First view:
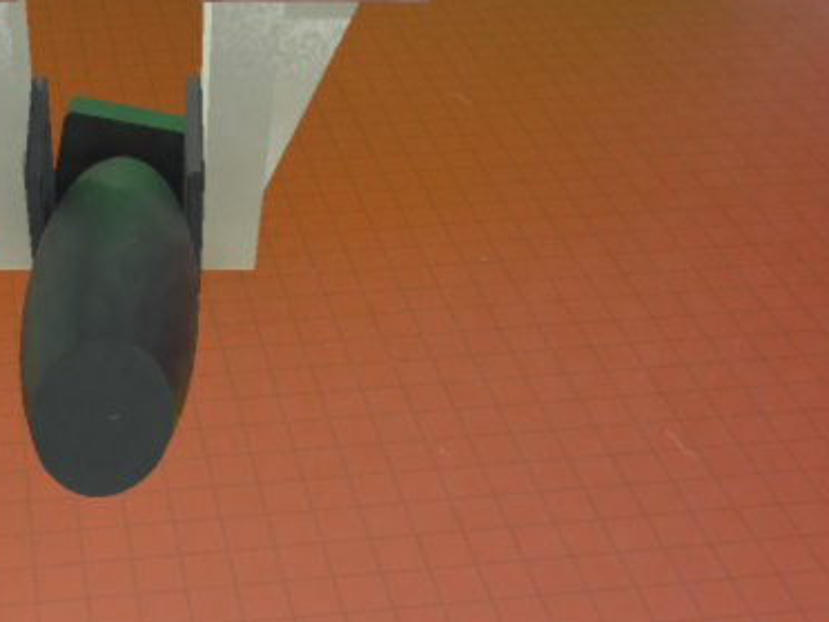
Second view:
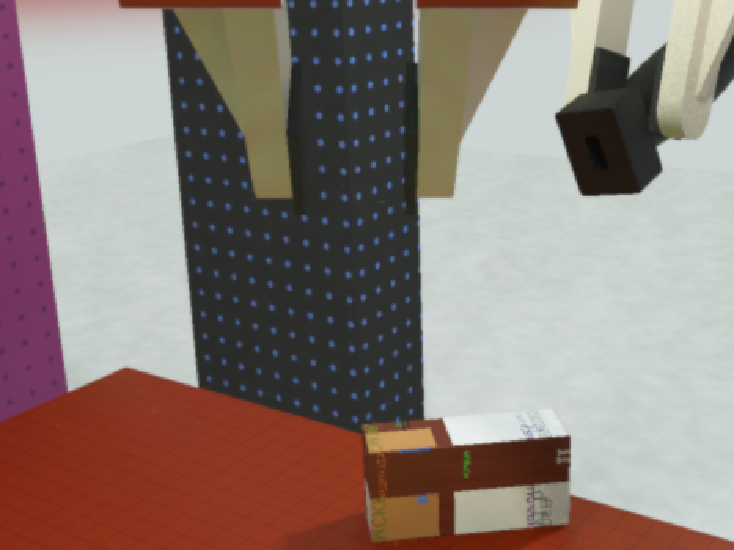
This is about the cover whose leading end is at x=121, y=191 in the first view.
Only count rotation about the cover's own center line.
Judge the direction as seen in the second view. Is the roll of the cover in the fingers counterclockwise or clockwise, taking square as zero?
Counterclockwise

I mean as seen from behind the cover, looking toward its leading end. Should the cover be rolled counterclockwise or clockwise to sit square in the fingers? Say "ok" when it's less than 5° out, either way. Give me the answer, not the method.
Counterclockwise

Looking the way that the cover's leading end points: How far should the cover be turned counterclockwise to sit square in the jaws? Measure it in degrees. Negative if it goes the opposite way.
11

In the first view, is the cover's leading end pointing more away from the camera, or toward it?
Away
